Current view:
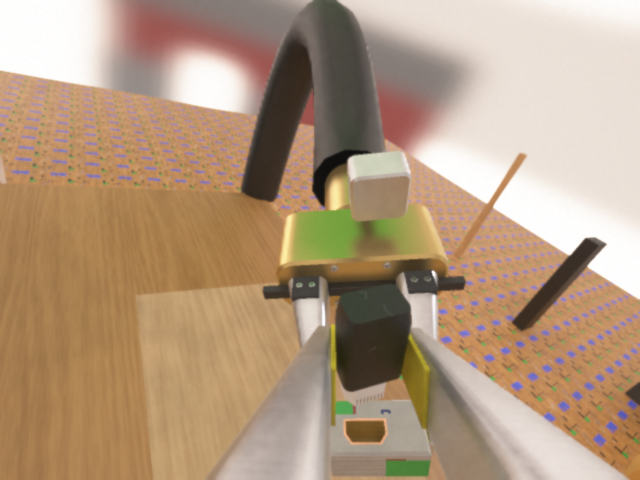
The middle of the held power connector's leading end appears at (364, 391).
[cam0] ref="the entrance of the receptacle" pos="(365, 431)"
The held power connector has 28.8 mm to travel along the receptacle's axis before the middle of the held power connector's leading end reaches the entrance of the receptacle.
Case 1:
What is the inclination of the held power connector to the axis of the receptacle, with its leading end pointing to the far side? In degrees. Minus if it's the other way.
1

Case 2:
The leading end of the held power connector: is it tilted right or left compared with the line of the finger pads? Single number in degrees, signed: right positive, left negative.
0

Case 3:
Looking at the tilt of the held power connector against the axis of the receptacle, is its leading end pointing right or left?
Left

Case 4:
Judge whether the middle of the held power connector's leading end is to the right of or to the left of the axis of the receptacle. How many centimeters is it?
0.02 cm right

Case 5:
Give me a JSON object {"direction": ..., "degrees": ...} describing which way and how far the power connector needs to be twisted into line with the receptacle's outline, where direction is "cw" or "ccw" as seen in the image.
{"direction": "cw", "degrees": 19}

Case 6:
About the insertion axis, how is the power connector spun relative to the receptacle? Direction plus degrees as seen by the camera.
CCW 19°

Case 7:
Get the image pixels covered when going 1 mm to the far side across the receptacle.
2.3

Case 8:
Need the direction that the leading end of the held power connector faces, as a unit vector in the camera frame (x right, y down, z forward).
[0.01, 0.83, 0.56]

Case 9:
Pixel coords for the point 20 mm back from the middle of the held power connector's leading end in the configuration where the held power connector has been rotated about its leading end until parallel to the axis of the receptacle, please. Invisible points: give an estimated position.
(363, 358)

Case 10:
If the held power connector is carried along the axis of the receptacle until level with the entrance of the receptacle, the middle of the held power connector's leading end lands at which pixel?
(365, 431)

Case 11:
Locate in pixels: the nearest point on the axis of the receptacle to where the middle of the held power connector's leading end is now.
(363, 391)
